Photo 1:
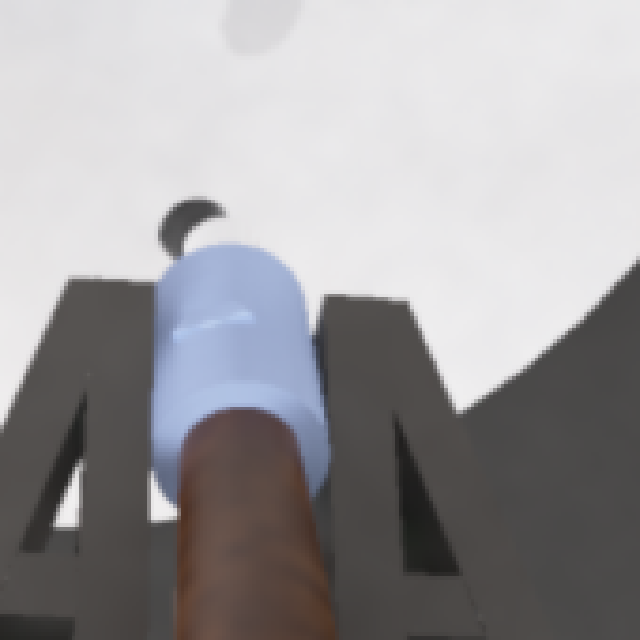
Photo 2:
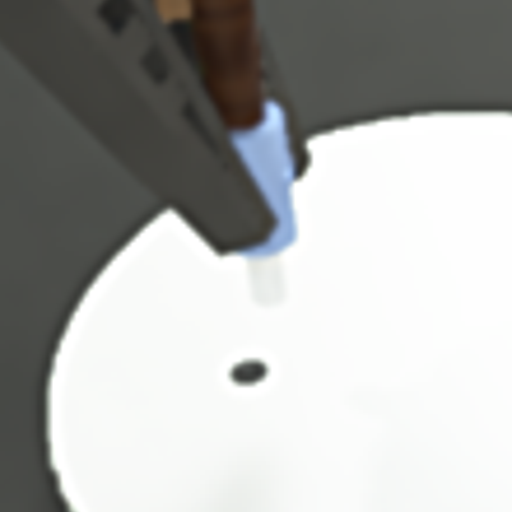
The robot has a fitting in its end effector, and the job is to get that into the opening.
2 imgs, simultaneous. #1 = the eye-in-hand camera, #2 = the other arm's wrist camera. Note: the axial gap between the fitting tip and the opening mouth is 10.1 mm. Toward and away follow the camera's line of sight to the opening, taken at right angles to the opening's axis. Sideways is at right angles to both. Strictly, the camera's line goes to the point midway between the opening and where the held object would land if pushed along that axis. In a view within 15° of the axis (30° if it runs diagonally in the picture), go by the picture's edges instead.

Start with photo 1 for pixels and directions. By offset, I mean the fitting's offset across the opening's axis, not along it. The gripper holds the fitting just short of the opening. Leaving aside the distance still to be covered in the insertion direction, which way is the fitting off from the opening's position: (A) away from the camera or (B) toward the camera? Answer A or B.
B
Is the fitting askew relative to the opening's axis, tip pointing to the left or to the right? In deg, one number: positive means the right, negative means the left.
10
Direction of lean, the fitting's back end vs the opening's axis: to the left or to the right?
Left
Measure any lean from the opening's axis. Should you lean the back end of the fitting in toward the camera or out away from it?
away
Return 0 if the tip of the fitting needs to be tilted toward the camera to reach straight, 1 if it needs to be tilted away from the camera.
0
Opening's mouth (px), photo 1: (194, 230)
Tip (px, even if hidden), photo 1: (222, 247)
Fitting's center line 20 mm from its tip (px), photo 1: (239, 448)
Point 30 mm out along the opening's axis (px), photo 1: (329, 520)
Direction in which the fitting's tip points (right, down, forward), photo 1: [-0.04, -0.54, 0.84]
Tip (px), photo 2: (270, 299)
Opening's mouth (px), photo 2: (249, 372)
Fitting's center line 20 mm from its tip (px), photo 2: (240, 126)
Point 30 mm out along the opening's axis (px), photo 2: (185, 152)
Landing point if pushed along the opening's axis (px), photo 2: (289, 368)
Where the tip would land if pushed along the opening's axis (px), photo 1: (183, 168)
